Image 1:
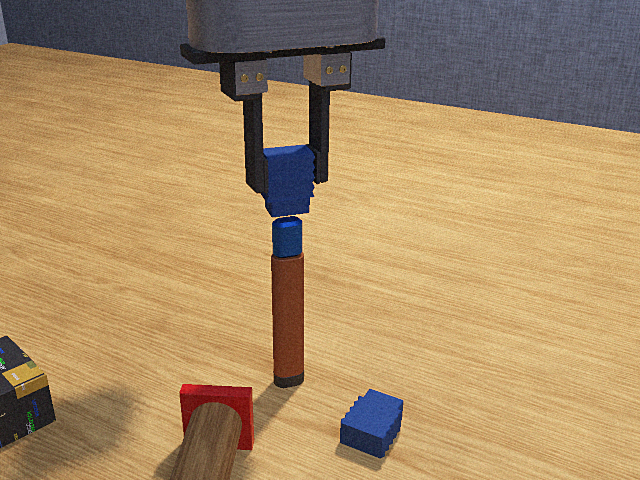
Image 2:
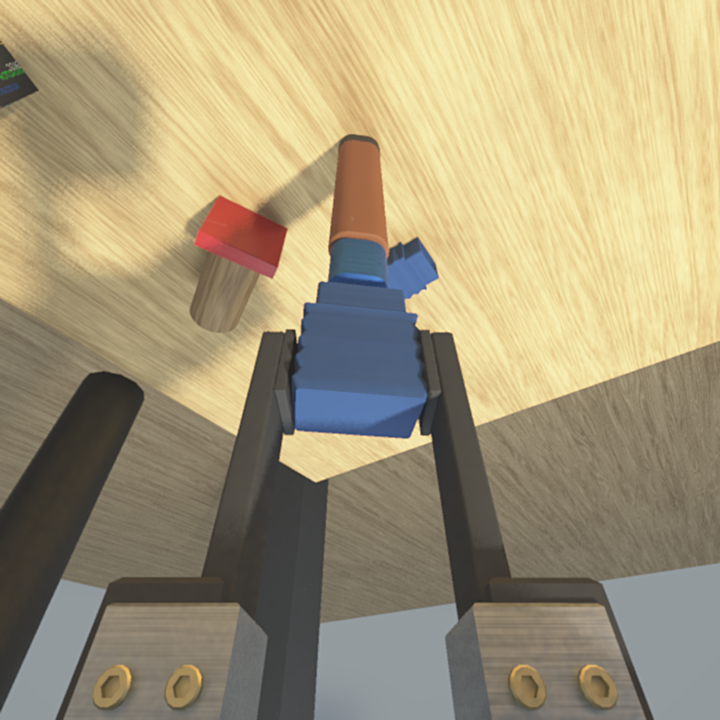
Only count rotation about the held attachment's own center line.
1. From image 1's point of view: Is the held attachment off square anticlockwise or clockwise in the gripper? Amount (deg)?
Clockwise, 7°
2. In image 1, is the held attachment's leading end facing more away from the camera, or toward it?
Away
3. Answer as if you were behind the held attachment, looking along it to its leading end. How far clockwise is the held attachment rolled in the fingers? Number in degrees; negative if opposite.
7
